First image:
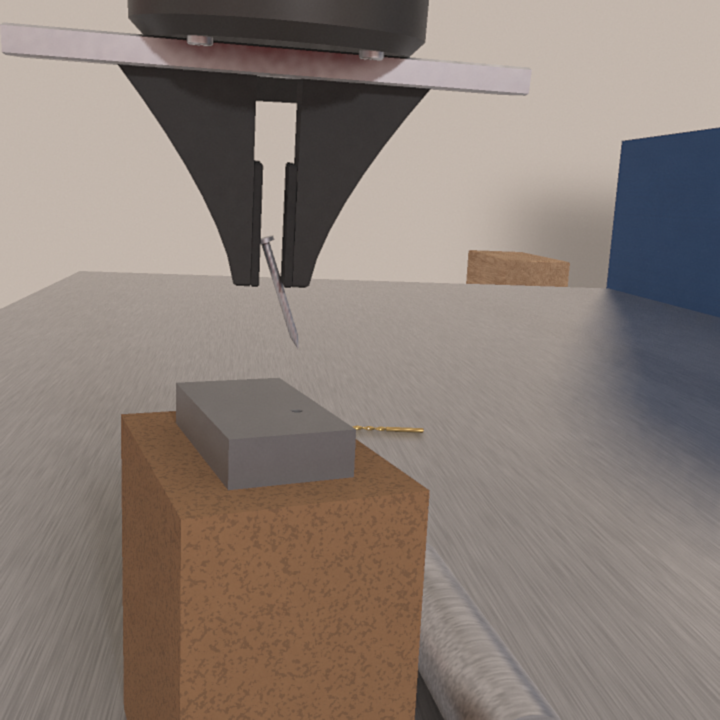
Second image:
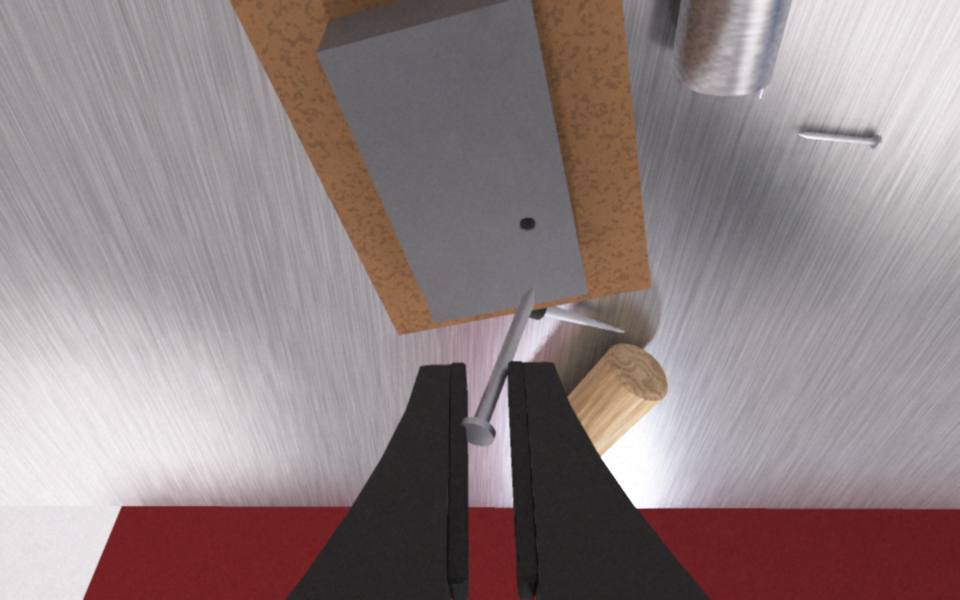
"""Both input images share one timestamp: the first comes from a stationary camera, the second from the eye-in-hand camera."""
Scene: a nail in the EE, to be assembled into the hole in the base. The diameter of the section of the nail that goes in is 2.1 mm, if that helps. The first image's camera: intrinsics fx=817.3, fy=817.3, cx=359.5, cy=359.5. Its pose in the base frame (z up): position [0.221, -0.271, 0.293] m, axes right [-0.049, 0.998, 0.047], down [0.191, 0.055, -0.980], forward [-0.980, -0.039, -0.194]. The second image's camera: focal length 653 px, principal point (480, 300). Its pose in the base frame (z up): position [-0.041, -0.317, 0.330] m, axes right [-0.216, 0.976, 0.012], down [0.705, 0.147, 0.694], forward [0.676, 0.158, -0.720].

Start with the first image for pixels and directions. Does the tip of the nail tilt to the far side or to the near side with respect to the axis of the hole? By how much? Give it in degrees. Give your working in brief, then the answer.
If it were straight, the nail would be seen about 79° from end-on
It's seen about 77° from end-on
Its rear end leans 79 - 77 = 2° to the near side, so its tip points to the far side
=> 2° to the far side

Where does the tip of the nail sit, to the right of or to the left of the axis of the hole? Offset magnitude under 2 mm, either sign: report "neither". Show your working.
Tip at (297, 348), hole at (296, 410)
Gap along the axis ≈ 15.9 mm
Pushed straight in, it lands at (295, 410)
Its miss has a component of 0.9 px left
Scale that way ≈ 4.02 px/mm
Offset = 0.9 / 4.02 = 0.2 mm
=> neither
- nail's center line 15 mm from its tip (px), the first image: (279, 290)
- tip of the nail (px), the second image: (532, 287)
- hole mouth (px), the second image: (527, 224)
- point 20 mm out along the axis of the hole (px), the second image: (536, 306)
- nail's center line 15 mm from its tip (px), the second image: (505, 359)
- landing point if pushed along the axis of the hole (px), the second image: (526, 224)
